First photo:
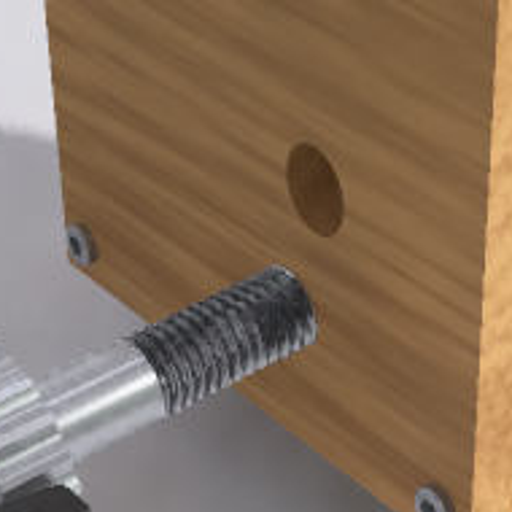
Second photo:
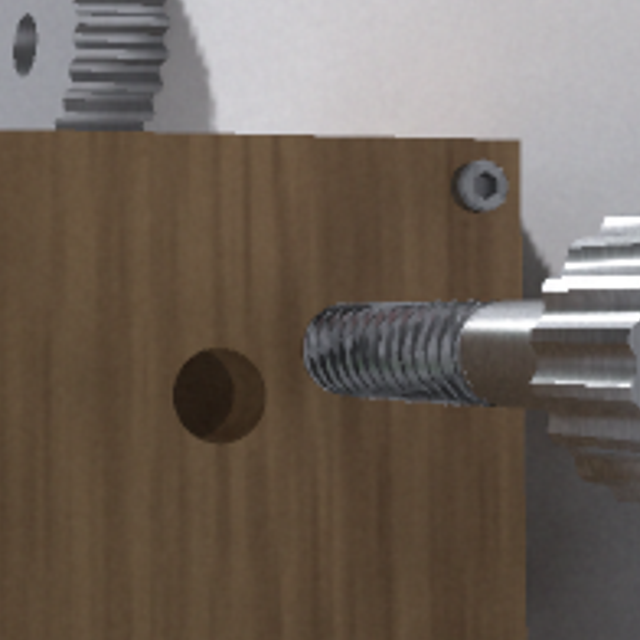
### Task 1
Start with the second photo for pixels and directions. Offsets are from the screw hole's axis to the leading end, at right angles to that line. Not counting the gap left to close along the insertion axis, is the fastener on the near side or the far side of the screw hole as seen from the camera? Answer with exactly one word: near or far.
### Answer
far
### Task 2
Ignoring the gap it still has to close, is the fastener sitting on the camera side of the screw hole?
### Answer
No
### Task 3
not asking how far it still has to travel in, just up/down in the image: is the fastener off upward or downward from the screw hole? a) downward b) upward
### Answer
b
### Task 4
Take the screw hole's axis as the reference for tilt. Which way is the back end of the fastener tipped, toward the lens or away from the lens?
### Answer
Away from the lens
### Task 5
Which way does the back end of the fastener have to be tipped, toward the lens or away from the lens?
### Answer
Toward the lens
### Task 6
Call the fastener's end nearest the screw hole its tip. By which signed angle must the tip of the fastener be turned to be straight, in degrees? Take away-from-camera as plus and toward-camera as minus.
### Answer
+6°
